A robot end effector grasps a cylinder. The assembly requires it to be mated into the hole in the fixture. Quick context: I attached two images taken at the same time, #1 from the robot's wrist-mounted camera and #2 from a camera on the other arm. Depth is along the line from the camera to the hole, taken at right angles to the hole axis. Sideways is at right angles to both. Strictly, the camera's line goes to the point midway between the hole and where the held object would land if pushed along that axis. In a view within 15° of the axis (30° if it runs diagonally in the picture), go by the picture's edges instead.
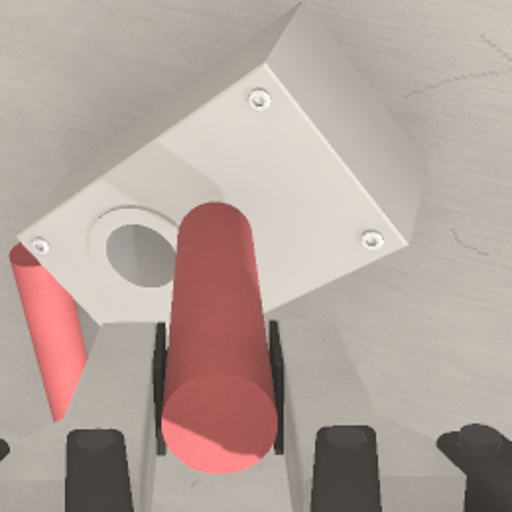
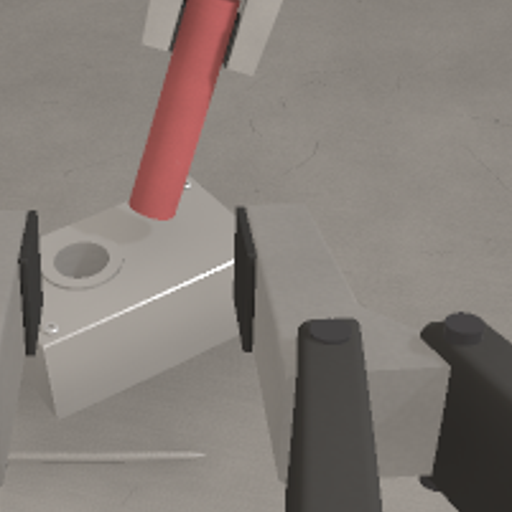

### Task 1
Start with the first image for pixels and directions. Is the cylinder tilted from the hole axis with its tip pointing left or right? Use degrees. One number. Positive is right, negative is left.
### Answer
-9

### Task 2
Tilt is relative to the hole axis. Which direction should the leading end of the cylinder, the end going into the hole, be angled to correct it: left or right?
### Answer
right

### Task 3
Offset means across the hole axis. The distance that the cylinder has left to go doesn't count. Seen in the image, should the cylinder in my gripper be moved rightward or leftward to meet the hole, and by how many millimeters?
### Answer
Leftward, 12 mm

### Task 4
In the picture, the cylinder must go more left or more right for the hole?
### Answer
More left

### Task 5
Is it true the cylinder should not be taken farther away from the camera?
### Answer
No

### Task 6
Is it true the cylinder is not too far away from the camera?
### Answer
Yes

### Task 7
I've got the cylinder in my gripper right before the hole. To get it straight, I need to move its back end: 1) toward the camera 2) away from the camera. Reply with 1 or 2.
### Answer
2

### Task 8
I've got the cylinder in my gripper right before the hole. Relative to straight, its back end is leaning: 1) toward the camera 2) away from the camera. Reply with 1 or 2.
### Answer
1

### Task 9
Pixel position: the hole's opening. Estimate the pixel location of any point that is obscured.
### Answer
(141, 256)

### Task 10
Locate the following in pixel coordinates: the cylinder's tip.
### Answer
(214, 237)

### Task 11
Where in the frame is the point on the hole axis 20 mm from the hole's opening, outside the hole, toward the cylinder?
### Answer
(110, 307)

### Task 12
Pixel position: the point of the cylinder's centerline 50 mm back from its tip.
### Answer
(217, 340)

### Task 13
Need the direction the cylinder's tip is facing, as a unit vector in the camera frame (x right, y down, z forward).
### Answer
[0.05, -0.38, 0.92]

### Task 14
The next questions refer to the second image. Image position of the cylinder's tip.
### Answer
(151, 208)

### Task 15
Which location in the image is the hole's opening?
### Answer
(81, 259)

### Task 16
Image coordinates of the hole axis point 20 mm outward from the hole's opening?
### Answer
(74, 212)

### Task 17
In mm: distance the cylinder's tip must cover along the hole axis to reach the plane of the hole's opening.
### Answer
10 mm

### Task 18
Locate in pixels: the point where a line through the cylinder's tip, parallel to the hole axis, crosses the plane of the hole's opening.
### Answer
(154, 231)

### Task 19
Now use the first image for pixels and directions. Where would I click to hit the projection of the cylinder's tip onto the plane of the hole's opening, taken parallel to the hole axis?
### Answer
(228, 212)
